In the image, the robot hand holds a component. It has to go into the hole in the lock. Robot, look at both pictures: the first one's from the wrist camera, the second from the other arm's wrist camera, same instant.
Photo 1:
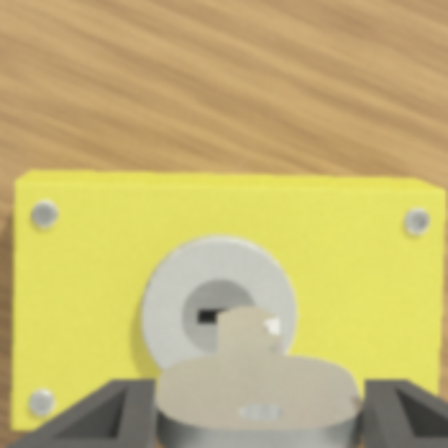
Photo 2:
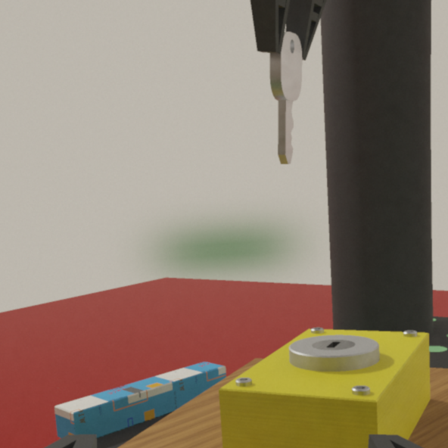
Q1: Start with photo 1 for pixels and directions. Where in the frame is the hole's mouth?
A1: (219, 316)
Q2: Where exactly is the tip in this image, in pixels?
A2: (248, 316)
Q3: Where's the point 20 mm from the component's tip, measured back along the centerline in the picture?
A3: (254, 373)
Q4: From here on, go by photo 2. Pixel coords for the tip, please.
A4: (285, 164)
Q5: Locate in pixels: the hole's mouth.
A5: (333, 344)
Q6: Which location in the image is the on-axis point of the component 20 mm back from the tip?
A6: (286, 97)
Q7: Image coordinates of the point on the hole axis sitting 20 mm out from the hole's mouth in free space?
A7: (330, 282)
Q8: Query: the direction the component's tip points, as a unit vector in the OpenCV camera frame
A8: [0.01, 0.97, 0.23]
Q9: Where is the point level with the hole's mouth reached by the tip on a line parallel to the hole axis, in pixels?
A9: (295, 342)
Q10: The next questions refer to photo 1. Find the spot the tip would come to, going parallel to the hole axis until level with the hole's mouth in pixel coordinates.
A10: (222, 244)
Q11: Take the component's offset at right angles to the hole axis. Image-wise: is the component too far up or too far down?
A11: Too far up
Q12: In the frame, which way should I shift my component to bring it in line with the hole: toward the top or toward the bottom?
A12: bottom
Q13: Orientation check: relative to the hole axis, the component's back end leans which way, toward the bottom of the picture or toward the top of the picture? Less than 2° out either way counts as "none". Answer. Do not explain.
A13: Down
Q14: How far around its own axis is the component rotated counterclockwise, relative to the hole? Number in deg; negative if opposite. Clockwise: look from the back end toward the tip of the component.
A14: 1
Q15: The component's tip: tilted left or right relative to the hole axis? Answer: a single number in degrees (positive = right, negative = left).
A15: 3
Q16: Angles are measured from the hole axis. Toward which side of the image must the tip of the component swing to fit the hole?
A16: Left
